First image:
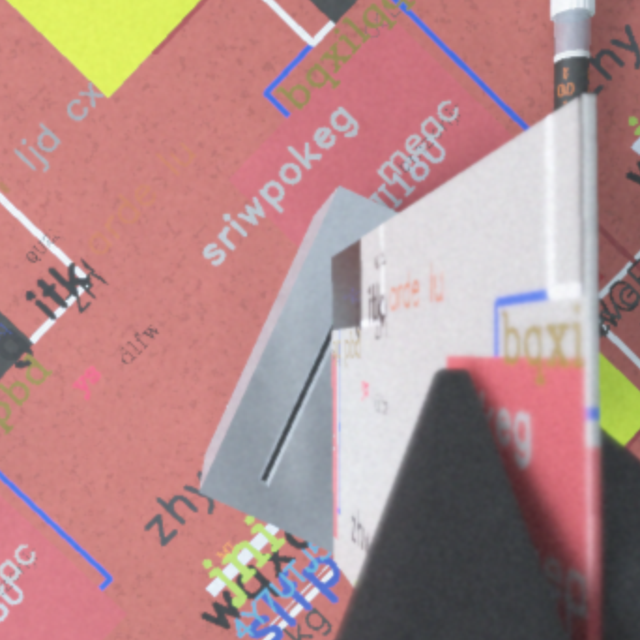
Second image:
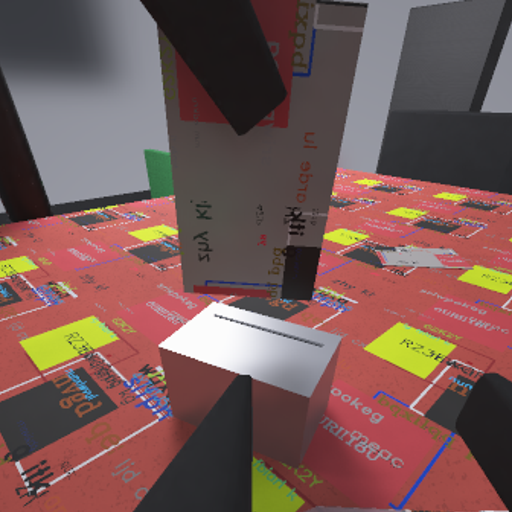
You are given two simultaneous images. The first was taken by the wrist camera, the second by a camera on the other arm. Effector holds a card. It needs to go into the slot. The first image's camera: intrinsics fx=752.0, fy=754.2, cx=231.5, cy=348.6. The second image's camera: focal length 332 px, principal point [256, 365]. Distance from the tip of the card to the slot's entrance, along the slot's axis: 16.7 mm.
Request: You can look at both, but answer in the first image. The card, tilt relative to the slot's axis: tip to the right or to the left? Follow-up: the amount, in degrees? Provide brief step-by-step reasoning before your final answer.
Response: Tip at [335, 408]
50 mm back along its center line: [422, 441]
If it were straight, that would be at [397, 460]
The difference has a component of 24.7 px to the right
At about 8.83 px/mm, that's 24.7 / 8.83 = 2.8 mm
Its tail end leans asin(2.8 / 50) = 3° that way, so its tip points to the left
Answer: 3° left
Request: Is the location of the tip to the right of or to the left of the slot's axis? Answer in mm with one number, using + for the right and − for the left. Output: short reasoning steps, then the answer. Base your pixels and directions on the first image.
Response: Tip at [335, 408], slot at [319, 359]
Gap along the axis ≈ 16.7 mm
Pushed straight in, it lands at [323, 398]
Its miss has a component of 3.6 px to the right
Scale that way ≈ 4.96 px/mm
Offset = 3.6 / 4.96 = 0.7 mm
Answer: 0.7
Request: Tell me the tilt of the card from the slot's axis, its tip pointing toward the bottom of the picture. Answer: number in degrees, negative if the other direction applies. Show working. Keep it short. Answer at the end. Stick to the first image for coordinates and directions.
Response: Tip at [335, 408]
50 mm back along its center line: [422, 441]
If it were straight, that would be at [397, 460]
The difference has a component of 18.4 px toward the top of the picture
At about 8.82 px/mm, that's 18.4 / 8.82 = 2.1 mm
Its tail end leans asin(2.1 / 50) = 2° that way, so its tip points toward the bottom of the picture
Answer: 2
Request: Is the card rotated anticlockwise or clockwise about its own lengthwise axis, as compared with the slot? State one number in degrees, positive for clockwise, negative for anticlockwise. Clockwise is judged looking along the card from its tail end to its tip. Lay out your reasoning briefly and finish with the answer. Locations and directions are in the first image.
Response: Across its tip, its midline runs from [333, 265] to [336, 551]
Matched to the slot, that would run from [393, 278] to [276, 539]
So it's rolled about 25° anticlockwise
Answer: -25
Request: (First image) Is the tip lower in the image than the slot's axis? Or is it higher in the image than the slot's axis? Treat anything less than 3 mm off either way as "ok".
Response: Lower
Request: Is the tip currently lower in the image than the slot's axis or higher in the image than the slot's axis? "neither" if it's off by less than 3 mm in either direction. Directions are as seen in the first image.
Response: Lower
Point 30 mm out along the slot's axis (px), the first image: [342, 368]
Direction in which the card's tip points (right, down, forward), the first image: [-0.06, 0.00, 1.00]
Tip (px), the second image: [247, 296]
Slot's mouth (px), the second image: [265, 329]
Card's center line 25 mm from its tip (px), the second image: [250, 237]
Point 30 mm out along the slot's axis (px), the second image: [267, 266]
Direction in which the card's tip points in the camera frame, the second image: [-0.06, 0.74, 0.67]
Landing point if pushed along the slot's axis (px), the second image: [247, 329]
